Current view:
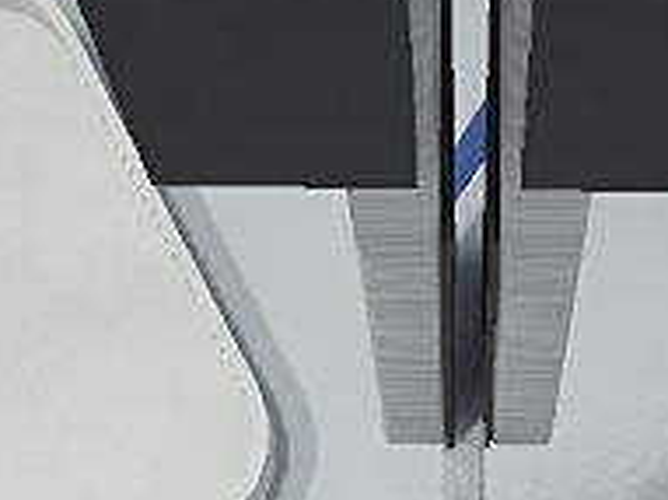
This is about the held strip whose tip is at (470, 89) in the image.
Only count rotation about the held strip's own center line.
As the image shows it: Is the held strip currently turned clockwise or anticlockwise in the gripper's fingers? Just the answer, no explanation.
clockwise
